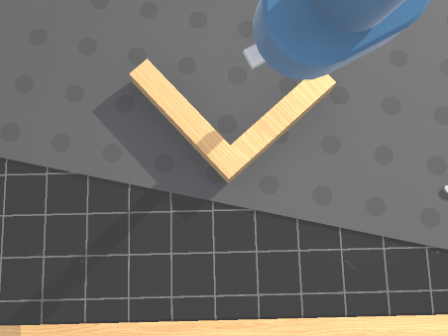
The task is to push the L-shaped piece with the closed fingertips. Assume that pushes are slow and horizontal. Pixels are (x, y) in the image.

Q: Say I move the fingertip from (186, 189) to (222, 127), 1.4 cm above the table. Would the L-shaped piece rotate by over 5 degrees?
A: No.
